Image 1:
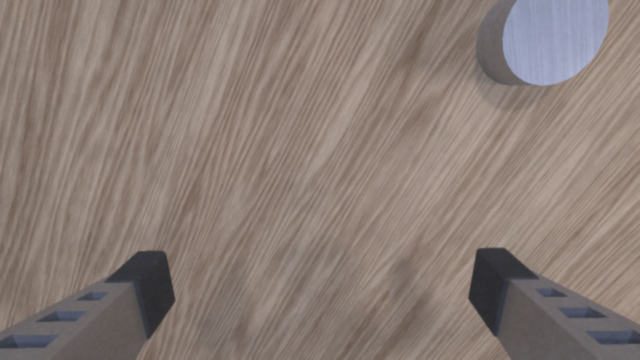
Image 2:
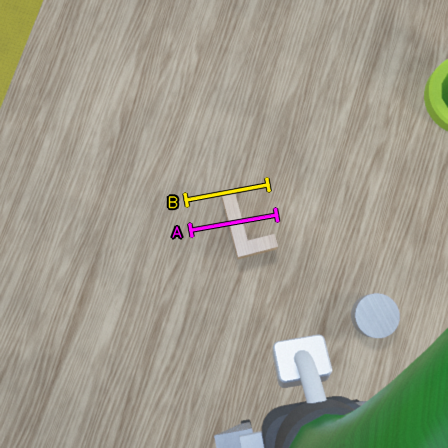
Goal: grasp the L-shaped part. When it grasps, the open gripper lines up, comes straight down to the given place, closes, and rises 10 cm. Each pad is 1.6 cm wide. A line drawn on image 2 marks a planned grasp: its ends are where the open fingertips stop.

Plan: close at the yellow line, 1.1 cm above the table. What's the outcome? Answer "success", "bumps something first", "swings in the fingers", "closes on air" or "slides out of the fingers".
success
